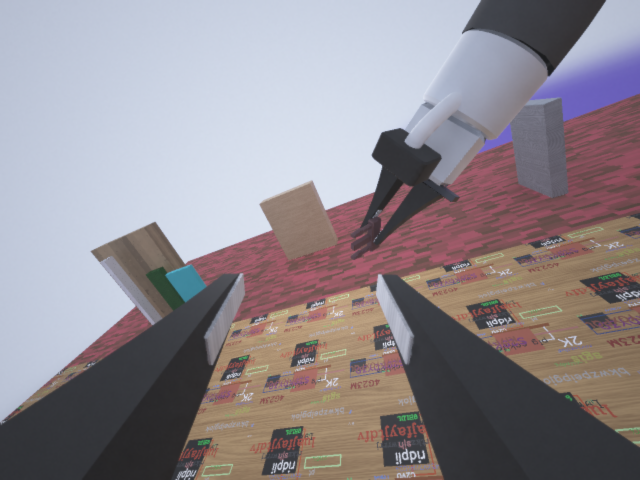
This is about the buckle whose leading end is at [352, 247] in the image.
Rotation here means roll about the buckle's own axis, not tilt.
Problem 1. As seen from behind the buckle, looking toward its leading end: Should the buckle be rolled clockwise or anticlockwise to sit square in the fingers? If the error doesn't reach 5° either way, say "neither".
anticlockwise

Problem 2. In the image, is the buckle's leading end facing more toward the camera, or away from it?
toward
